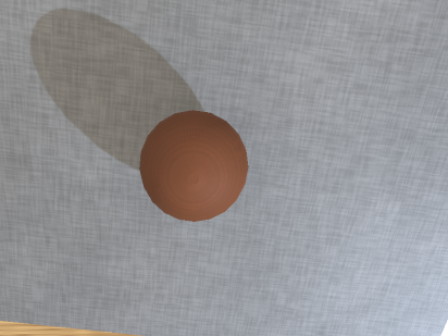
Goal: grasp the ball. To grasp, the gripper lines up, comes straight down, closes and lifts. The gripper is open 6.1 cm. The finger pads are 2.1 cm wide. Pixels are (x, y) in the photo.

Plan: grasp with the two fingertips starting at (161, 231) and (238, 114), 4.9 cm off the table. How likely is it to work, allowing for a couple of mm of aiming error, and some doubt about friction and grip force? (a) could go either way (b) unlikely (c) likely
b
